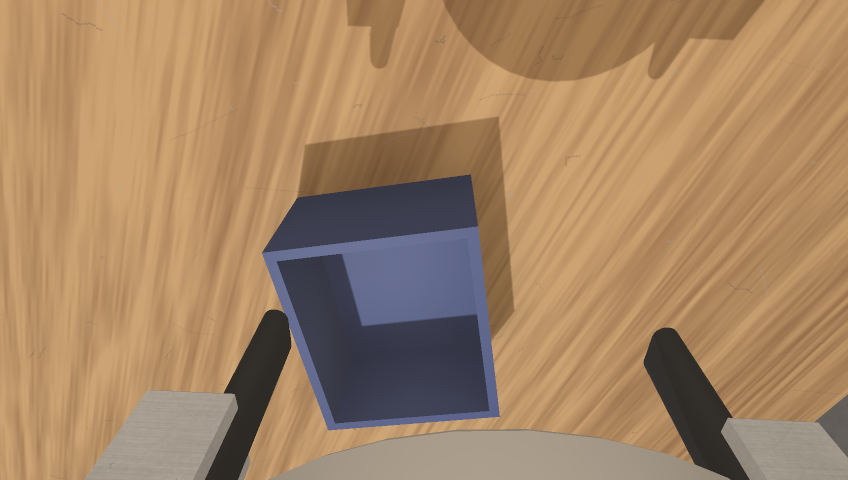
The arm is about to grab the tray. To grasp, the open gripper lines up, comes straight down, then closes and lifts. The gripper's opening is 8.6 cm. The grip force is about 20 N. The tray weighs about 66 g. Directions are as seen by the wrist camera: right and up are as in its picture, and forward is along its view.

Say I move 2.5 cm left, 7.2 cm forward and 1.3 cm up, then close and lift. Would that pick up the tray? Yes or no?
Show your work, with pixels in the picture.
Open fingertips: [278, 261] and [495, 270]
Their height above the table: 2.6 cm
Way in: clear.
The fingers overlap it by 2.0 cm from their tips.
Width at the pads: 7.6 cm
Once gripped, the pads press on it about 10° from head-on.
Weight: about 66 g
Center of mass: [398, 299], 2.2 cm horizontally from the middle of where it's gripped
The pads can hold that.
Answer: Yes
